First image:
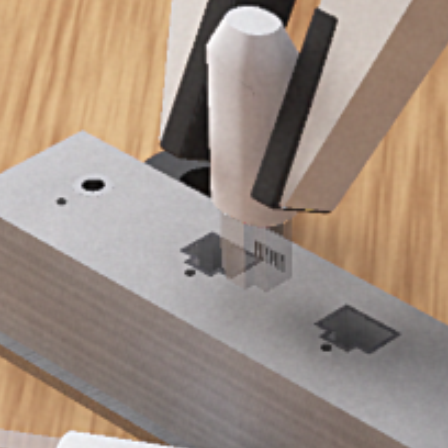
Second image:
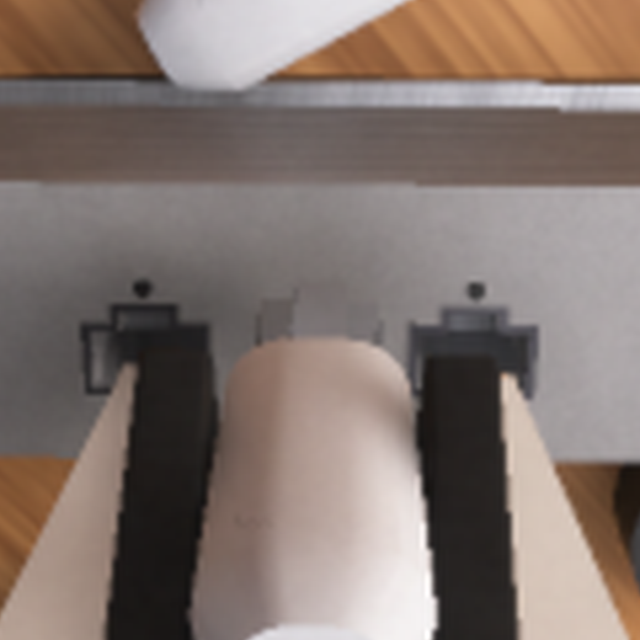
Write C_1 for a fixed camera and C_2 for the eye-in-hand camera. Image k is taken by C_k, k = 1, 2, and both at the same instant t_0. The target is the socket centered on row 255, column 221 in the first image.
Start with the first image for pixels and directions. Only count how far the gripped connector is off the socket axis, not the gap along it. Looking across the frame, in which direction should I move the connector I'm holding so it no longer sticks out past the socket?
To the left.

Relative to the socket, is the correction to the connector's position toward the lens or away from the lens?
Away from the lens
